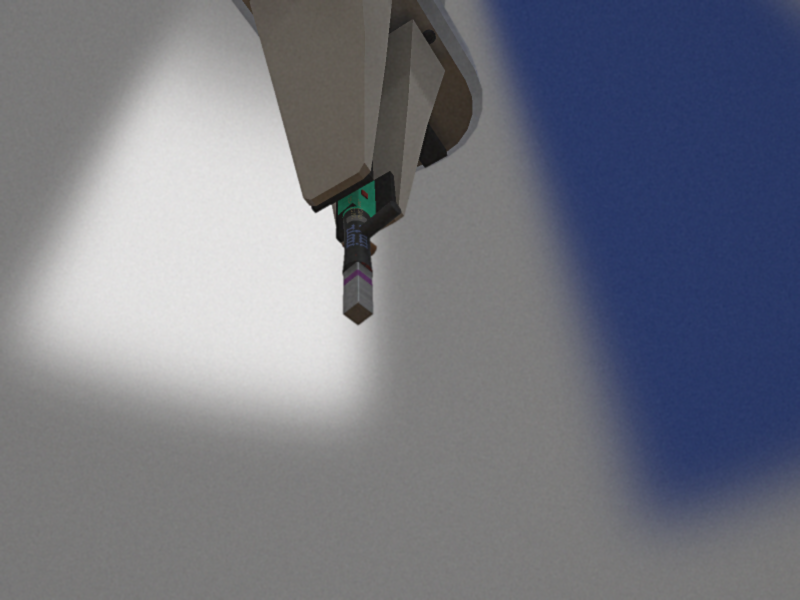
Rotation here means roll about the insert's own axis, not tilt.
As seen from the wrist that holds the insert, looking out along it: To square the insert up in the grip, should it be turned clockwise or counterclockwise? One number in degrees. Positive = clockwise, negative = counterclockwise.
-12
